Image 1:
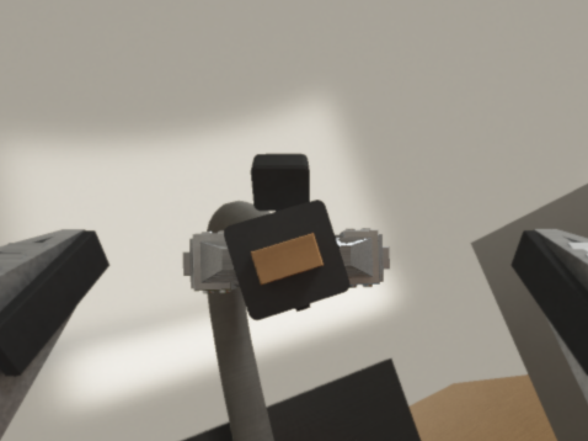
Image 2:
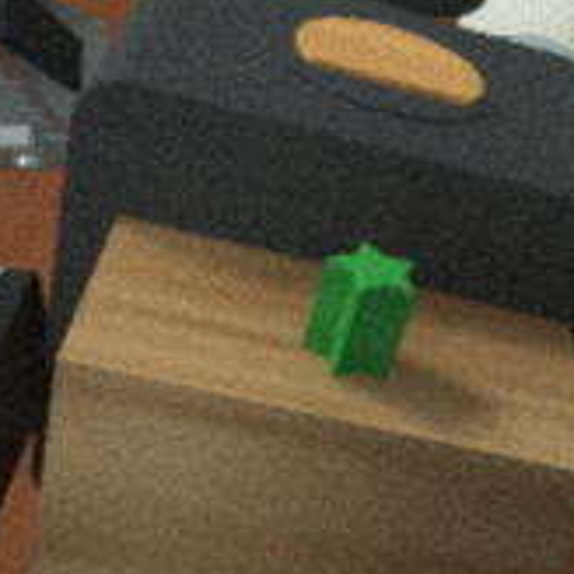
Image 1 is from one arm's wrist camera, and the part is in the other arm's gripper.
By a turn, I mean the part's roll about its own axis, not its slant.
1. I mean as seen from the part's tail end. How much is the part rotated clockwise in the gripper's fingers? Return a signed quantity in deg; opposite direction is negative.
16
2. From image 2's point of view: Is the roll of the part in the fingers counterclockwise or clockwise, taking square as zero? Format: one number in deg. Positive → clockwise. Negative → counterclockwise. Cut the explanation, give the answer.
16
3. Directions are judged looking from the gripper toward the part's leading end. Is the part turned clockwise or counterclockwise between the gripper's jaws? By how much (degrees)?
16° clockwise
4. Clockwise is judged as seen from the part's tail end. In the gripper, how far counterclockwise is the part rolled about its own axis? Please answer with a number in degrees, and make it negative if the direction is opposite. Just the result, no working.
-16
